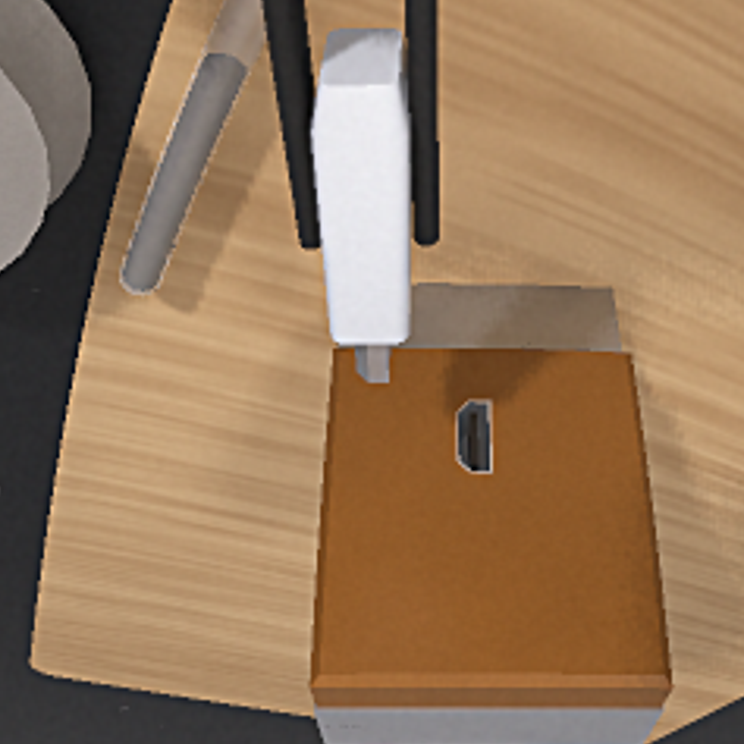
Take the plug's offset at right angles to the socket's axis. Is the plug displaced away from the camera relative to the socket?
No
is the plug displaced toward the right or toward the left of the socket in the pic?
toward the left
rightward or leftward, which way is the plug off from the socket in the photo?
leftward
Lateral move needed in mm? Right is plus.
15.1 mm
